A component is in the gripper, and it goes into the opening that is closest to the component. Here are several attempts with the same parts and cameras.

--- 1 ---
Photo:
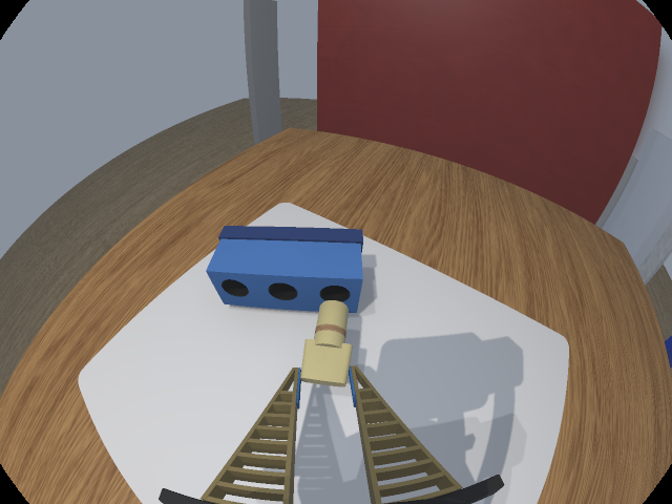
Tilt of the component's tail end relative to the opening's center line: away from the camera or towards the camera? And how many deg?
0°
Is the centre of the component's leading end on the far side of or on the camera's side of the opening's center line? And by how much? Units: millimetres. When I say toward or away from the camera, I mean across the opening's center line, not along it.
4.0 mm to the camera's side
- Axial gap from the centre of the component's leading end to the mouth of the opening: 12.4 mm

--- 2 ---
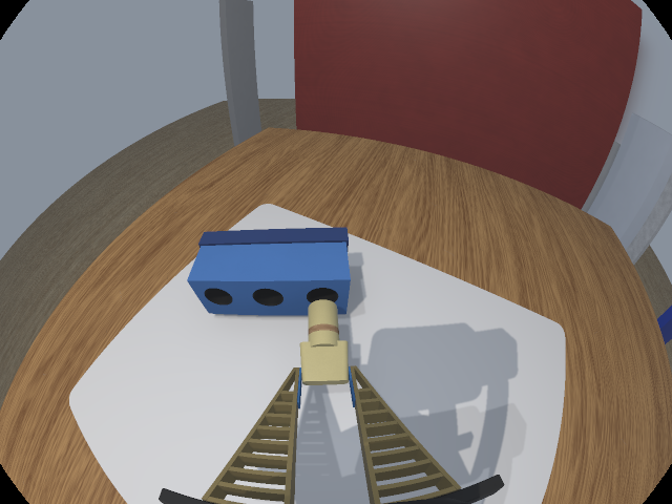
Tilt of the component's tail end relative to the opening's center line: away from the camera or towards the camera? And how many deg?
0°
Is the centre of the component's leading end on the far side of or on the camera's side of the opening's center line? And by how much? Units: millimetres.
0.3 mm to the far side
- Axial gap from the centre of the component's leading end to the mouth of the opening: 7.1 mm

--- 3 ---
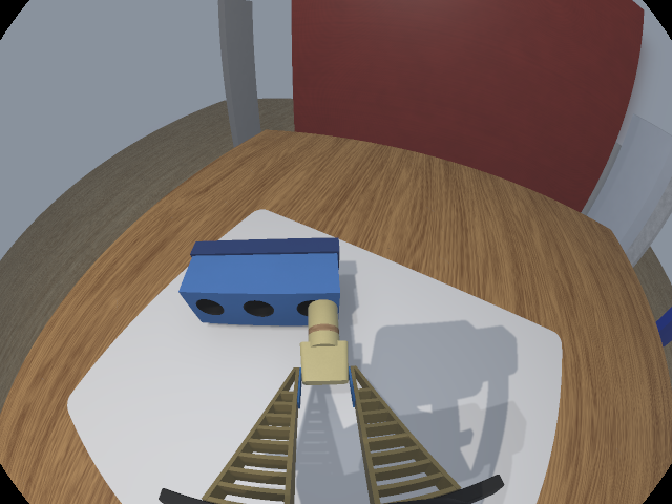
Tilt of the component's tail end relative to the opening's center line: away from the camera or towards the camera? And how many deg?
0°
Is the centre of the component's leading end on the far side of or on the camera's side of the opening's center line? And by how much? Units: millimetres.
3.6 mm to the camera's side
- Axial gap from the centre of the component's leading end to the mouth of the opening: 0.8 mm
